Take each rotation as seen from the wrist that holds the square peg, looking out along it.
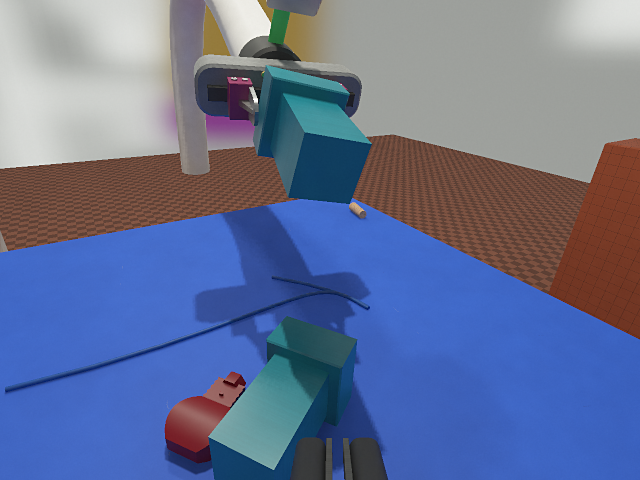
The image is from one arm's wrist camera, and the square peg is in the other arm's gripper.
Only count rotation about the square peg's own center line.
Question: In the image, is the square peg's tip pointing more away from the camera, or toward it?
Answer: Toward
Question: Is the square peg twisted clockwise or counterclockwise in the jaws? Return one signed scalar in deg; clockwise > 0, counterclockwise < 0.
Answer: -8
